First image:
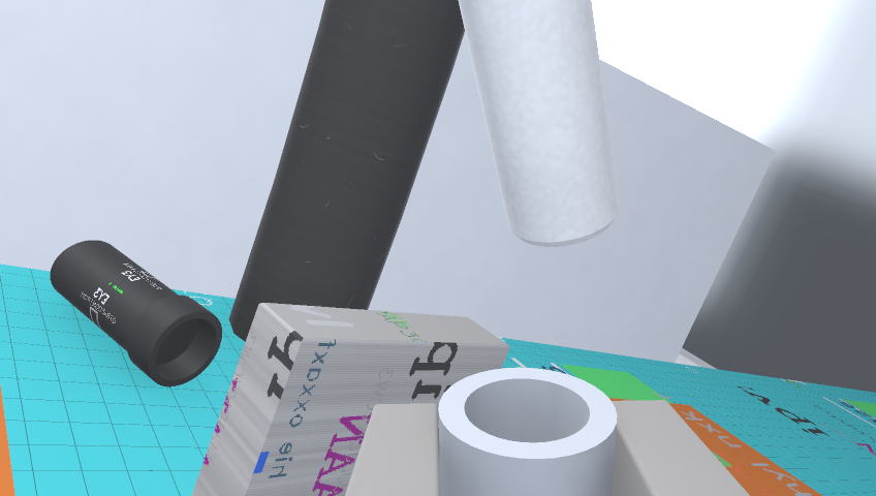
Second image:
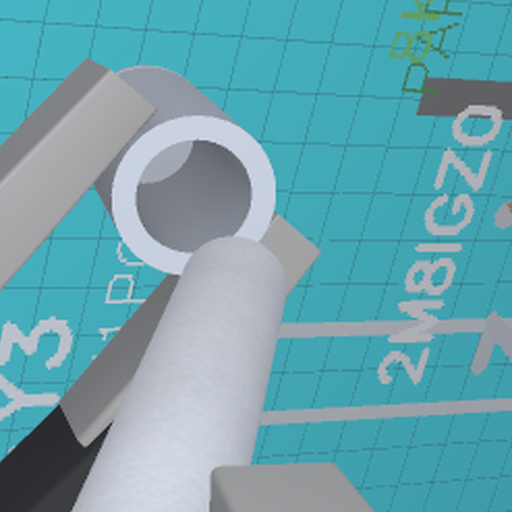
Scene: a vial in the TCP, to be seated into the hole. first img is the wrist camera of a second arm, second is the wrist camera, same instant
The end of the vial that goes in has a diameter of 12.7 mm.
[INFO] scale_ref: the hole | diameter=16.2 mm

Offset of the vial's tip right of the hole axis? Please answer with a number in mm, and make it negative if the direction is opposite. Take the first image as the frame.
3.7

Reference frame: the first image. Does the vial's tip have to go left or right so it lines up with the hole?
Left

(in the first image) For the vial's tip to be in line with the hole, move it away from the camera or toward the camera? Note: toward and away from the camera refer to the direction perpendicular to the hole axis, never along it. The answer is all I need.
Away

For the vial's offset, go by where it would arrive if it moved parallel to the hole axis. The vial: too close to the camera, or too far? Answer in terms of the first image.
Too close

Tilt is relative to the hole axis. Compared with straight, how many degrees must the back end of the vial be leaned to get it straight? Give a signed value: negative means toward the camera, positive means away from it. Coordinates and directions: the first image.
+13°

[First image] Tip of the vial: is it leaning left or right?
Right.
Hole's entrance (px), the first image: [526, 408]
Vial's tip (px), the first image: [564, 220]
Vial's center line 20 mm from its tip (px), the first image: [533, 50]
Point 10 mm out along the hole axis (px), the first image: [528, 337]
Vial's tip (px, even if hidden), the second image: [234, 284]
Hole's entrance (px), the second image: [193, 196]
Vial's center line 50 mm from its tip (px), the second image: [182, 439]
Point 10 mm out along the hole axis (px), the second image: [208, 214]
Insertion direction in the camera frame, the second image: [-0.03, -0.24, 0.97]
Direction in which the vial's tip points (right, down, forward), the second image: [0.27, -0.23, 0.94]
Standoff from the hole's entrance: 26.1 mm
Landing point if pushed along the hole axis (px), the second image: [194, 229]
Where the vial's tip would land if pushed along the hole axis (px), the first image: [555, 421]

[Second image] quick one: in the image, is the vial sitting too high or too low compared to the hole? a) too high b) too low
b

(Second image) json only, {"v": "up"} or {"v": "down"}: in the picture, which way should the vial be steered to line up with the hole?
{"v": "up"}

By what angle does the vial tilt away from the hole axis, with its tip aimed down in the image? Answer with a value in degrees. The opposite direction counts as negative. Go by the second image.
0

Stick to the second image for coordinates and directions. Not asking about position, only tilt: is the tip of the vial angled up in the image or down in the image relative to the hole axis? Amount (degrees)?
0 degrees
